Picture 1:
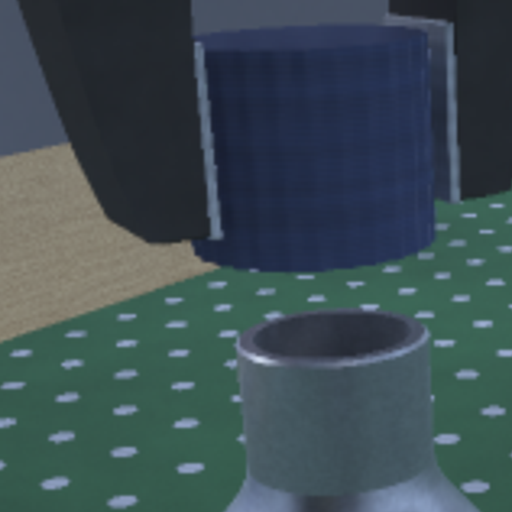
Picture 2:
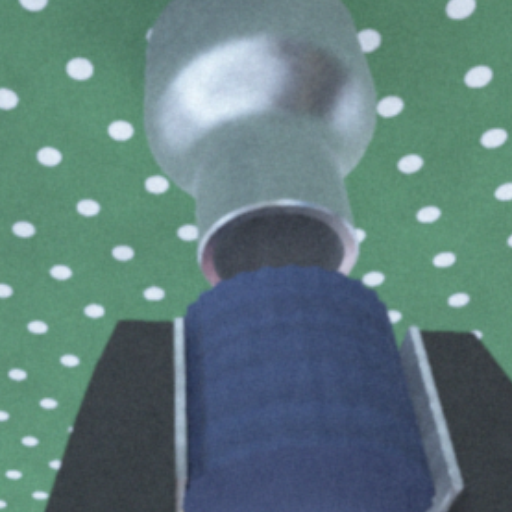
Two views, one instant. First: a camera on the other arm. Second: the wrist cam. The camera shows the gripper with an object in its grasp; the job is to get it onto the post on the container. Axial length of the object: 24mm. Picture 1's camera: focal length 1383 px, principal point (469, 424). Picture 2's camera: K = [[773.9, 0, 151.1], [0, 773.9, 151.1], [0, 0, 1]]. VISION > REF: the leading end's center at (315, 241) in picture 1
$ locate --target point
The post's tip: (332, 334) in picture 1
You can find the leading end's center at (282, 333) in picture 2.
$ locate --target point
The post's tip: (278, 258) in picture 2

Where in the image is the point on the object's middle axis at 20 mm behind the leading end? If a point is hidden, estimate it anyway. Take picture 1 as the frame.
(303, 71)
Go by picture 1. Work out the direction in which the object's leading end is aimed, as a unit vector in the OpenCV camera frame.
[0.03, 0.93, 0.36]
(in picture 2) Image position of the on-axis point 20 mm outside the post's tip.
(294, 379)
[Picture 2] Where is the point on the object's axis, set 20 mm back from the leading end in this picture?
(301, 473)
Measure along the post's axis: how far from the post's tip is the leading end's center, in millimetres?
10.9 mm
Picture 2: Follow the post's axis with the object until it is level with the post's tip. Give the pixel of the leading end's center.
(274, 272)
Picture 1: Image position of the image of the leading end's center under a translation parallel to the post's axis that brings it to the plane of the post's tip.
(321, 327)
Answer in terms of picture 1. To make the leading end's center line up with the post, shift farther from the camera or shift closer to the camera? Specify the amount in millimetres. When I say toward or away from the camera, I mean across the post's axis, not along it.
Closer, 3.0 mm
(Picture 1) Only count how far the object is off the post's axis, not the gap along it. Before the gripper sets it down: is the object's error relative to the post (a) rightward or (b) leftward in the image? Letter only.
b
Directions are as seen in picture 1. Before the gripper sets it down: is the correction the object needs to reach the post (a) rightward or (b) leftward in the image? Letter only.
a
